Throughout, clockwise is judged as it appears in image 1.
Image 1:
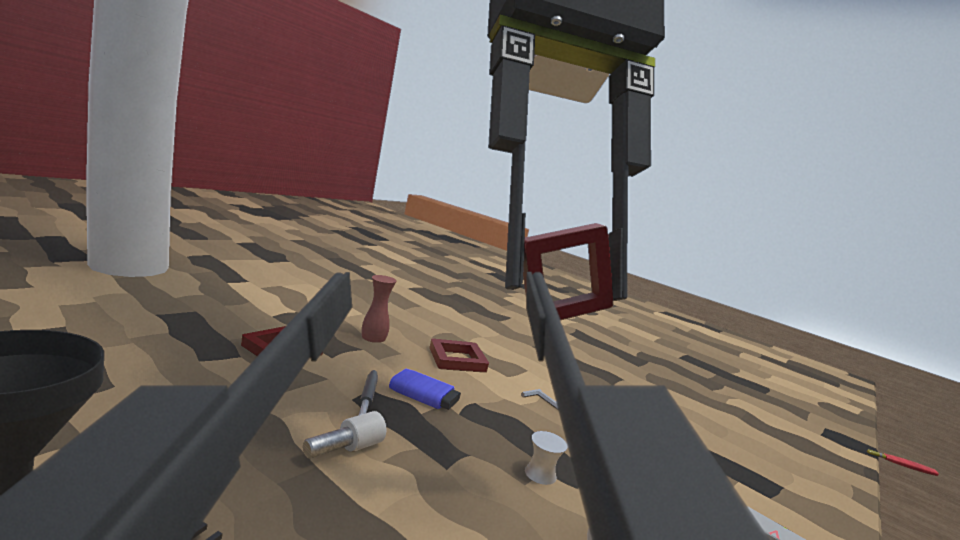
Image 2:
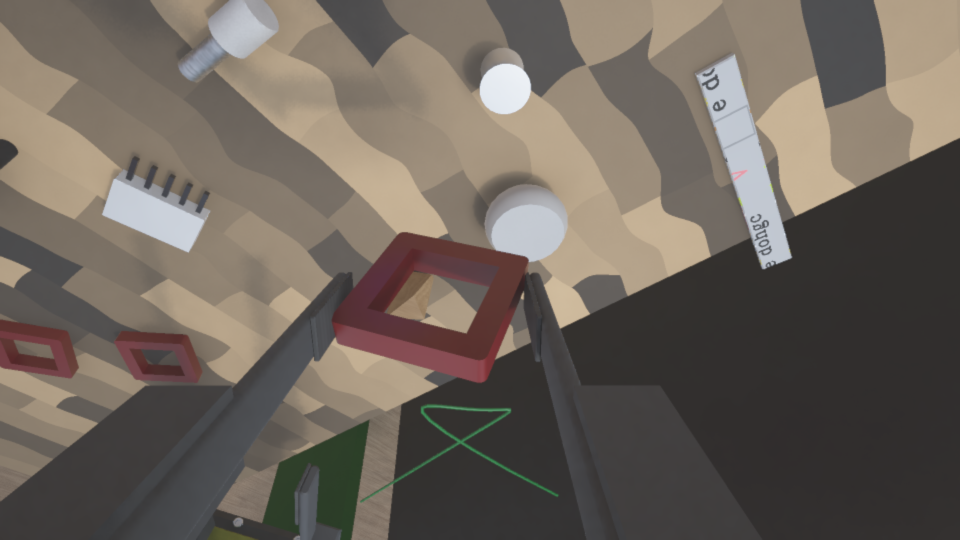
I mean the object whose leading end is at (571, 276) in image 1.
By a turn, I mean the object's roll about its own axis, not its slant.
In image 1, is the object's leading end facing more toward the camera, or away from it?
Toward
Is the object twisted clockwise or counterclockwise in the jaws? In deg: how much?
18.9° counterclockwise
